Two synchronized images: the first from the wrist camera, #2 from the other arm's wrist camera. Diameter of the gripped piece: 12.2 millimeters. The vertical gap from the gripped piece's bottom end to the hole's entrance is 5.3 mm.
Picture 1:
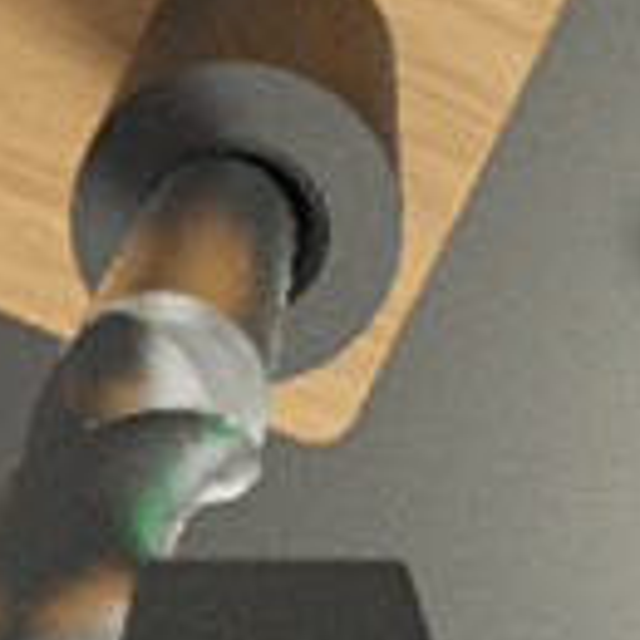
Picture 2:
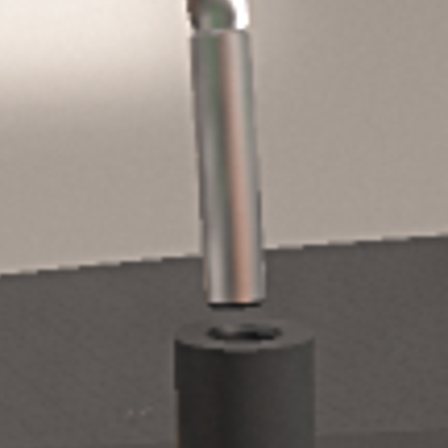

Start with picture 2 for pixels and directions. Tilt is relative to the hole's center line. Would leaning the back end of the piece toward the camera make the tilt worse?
No
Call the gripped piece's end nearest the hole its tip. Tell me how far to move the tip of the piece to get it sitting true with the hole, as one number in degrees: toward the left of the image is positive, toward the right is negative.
2.2°
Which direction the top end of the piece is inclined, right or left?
It is inclined to the left.
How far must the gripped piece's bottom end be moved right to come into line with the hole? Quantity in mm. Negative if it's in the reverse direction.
1.6
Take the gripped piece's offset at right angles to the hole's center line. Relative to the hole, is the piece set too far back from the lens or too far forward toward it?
Too far back from the lens, 1.1 mm.
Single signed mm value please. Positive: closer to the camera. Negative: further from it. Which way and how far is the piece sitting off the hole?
-1.1
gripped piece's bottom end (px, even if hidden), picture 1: [219, 231]
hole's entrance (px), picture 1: [236, 230]
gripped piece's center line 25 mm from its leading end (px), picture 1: [197, 294]
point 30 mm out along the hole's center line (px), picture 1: [210, 356]
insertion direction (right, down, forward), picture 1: [0.00, -0.45, 0.89]
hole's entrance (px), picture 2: [244, 333]
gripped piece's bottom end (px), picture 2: [236, 306]
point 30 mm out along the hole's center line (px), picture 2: [241, 183]
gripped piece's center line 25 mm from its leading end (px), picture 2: [228, 180]
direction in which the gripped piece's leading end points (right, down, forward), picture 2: [0.07, 0.96, 0.27]
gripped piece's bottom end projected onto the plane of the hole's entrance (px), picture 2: [236, 332]
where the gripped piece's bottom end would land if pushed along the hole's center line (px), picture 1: [223, 212]
